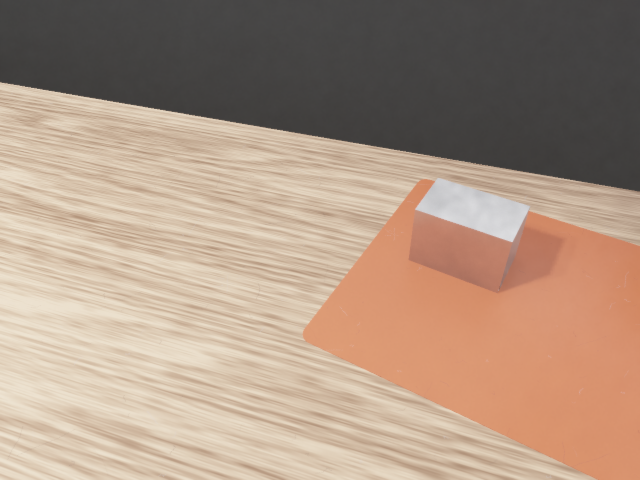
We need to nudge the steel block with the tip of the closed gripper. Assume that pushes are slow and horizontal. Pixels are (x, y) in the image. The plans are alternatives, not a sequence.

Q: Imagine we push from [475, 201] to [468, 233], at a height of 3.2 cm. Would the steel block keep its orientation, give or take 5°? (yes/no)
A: yes

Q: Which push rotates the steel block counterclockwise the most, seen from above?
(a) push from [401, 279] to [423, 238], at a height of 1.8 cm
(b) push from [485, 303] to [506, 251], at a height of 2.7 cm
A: (b)

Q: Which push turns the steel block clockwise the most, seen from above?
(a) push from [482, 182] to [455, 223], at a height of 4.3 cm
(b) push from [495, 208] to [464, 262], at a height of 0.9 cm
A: (b)
